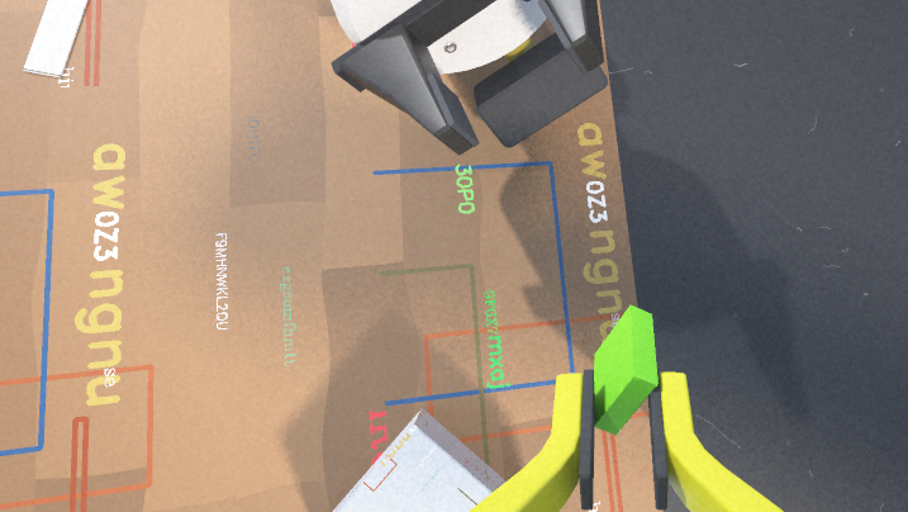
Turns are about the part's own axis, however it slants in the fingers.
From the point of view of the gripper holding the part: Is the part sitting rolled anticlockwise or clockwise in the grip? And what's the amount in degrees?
30 deg clockwise
